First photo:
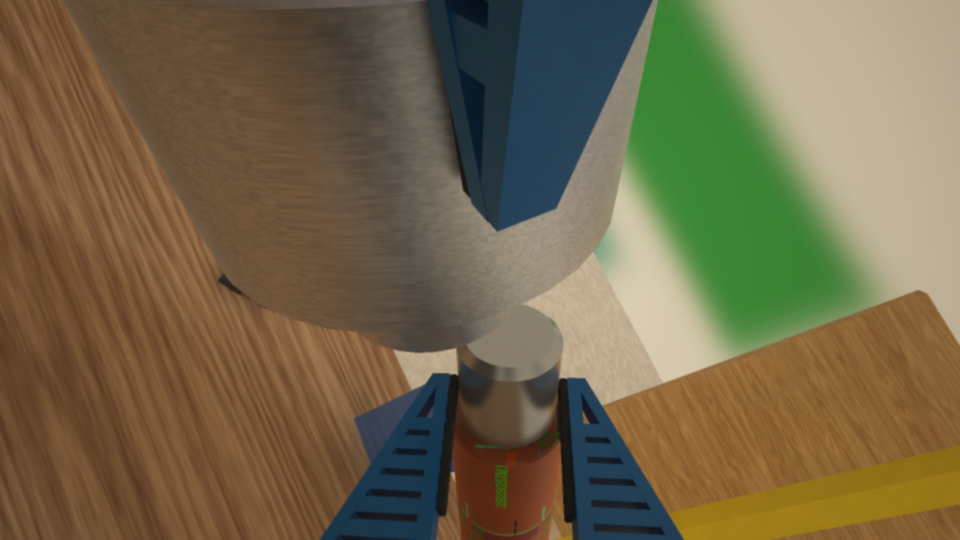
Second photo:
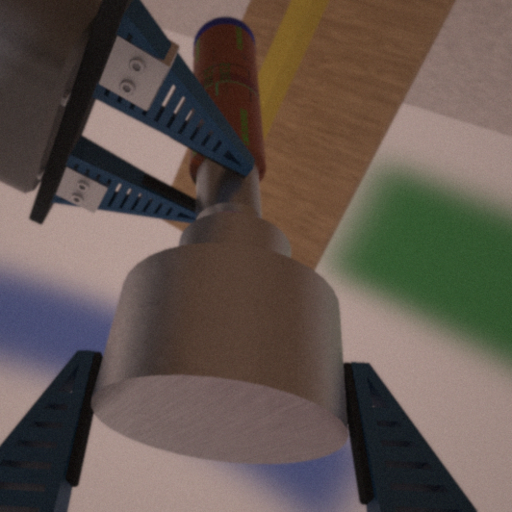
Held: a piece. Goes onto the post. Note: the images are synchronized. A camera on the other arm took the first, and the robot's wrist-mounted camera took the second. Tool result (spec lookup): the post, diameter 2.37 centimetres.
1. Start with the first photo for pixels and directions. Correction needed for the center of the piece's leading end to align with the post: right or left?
right
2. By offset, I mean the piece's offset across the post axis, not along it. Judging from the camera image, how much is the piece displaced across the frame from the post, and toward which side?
15.0 mm toward the left
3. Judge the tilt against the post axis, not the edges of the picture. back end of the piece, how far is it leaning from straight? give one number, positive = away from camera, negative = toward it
-7°
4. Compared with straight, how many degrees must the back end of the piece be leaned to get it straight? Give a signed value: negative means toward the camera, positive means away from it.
+7°
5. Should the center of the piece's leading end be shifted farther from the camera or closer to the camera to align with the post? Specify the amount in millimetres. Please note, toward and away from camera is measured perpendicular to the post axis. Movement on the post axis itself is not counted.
farther, 5.6 mm
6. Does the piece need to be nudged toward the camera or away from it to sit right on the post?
Away from it
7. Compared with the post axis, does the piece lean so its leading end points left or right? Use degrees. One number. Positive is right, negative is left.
1
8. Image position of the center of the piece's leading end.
(431, 278)
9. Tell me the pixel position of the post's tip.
(509, 332)
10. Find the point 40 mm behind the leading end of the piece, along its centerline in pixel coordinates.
(396, 46)
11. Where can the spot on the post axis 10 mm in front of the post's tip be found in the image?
(510, 297)
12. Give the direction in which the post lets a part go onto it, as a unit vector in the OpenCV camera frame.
[0.01, 0.79, 0.62]
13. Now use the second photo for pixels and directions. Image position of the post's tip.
(228, 228)
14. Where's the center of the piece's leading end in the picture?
(234, 250)
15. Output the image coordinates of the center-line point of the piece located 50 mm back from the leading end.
(216, 417)
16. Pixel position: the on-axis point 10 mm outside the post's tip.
(229, 252)
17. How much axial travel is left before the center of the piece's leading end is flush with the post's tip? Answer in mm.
20.3 mm
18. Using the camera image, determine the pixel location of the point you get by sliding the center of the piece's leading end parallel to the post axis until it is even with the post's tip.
(232, 198)
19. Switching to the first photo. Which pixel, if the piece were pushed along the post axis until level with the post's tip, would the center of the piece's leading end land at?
(439, 354)
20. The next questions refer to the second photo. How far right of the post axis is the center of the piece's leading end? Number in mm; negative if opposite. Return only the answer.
1.5
